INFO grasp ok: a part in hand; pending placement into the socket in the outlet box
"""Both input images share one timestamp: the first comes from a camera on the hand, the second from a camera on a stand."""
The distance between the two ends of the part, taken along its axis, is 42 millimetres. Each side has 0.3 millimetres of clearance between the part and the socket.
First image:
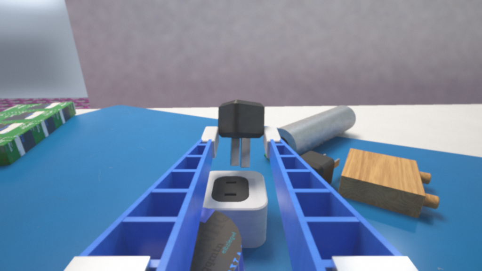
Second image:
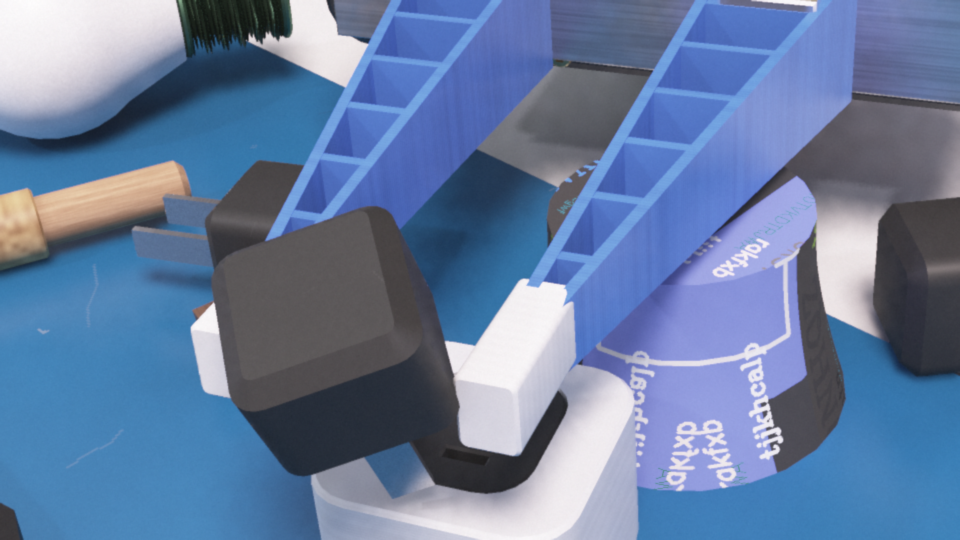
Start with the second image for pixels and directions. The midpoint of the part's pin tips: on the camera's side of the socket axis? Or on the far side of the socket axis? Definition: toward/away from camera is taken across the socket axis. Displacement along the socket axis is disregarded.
camera's side
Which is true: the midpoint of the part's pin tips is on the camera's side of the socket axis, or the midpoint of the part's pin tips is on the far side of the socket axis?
camera's side
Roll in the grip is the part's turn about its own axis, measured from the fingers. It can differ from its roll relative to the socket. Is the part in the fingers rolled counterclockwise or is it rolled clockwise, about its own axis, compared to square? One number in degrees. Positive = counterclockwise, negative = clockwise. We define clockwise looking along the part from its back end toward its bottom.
32
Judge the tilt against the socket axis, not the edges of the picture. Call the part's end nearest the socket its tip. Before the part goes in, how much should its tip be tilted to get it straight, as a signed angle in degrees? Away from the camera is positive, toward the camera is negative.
-21°
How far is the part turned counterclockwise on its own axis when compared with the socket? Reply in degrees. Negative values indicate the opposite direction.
32
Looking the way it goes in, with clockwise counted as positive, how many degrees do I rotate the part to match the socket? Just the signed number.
+32
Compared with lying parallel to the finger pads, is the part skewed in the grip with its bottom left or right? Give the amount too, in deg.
right, 2 degrees
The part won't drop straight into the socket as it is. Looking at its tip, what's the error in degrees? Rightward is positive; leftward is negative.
+12°
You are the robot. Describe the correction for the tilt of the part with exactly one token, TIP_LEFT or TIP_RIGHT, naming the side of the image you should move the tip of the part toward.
TIP_LEFT
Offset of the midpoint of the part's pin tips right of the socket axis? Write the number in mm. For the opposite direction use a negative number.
-11.5
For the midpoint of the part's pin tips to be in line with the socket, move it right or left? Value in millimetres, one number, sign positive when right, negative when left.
11.5
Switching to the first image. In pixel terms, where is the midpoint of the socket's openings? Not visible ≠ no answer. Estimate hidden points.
(230, 187)
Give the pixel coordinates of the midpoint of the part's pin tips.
(239, 166)
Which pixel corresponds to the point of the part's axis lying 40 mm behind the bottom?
(241, 106)
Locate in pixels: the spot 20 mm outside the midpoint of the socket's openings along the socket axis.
(230, 158)
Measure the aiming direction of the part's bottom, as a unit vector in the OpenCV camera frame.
[-0.03, 1.00, -0.04]
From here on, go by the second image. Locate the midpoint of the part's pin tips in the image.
(404, 450)
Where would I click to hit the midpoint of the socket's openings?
(481, 428)
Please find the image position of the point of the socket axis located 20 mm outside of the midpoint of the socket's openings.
(470, 319)
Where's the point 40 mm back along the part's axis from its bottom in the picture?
(311, 301)
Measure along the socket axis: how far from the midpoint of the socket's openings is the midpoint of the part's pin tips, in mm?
6.5 mm
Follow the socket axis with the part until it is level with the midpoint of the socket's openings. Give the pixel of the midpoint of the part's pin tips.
(408, 484)
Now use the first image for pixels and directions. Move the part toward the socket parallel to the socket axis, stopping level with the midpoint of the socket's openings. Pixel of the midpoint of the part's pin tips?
(239, 175)
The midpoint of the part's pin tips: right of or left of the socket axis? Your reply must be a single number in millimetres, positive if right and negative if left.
5.7
